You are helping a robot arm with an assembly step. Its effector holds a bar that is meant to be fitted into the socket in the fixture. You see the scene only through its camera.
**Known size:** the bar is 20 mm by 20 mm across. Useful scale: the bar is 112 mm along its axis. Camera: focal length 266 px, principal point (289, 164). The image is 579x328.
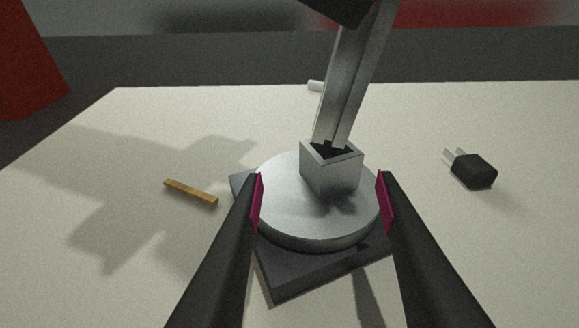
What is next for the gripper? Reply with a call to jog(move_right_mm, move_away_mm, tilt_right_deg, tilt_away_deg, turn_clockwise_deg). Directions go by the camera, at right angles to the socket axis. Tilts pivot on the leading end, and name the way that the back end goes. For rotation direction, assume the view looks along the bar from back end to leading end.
jog(2.5, 2.2, -12, 1, -30)
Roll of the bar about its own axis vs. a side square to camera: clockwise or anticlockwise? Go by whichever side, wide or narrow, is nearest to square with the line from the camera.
anticlockwise
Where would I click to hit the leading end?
(327, 136)
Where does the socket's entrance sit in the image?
(330, 147)
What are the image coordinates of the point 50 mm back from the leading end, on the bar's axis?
(354, 54)
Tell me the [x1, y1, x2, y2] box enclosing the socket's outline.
[308, 135, 354, 160]
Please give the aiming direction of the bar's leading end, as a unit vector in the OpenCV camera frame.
[-0.17, 0.75, 0.64]
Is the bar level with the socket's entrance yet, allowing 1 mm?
no
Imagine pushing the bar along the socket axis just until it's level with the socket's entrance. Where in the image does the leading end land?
(326, 148)
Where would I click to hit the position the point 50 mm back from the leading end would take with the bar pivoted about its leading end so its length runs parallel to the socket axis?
(333, 51)
